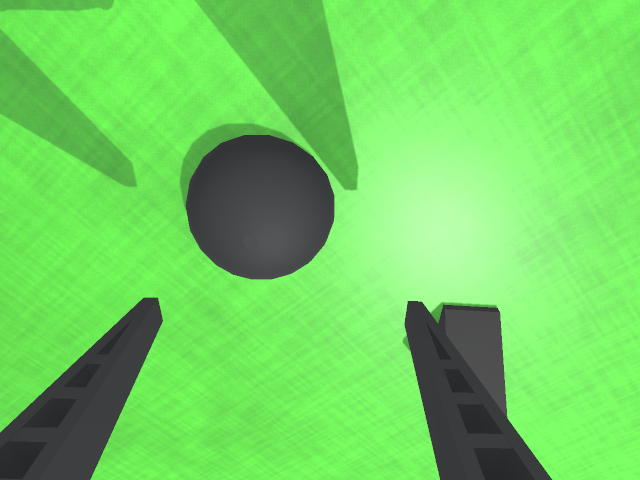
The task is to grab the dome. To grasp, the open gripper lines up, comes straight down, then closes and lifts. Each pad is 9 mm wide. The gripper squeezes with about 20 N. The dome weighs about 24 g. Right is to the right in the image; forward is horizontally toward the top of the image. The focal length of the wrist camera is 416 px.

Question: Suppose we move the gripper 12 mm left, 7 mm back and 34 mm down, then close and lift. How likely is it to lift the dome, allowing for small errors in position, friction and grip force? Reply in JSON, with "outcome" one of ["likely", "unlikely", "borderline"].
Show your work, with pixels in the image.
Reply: Open fingertips: [163, 265] and [355, 268]
Their height above the table: 11 mm
Way in: clear.
The fingers overlap it by 11 mm from their tips.
They meet a corner or a slope.
That's too steep for friction to hold.
Answer: {"outcome": "unlikely"}

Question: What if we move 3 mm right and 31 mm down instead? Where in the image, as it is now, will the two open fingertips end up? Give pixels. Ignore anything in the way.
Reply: [198, 253] and [398, 256]

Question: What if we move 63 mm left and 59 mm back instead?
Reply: [14, 439] and [212, 442]
